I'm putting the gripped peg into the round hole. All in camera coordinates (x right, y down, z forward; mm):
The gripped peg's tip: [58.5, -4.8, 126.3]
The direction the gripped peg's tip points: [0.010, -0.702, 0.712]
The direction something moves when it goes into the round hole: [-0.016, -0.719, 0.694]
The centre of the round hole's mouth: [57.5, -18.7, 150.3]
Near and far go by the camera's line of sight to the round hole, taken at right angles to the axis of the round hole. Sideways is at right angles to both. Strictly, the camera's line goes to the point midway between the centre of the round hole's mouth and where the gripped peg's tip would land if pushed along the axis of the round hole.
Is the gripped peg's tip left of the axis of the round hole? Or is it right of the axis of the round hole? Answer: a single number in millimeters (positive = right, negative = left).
5
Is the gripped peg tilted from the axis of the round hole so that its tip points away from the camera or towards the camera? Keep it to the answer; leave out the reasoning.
away
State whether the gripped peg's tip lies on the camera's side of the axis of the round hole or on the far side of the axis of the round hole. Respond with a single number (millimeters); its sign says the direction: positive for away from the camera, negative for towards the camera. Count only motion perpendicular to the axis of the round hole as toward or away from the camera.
-6
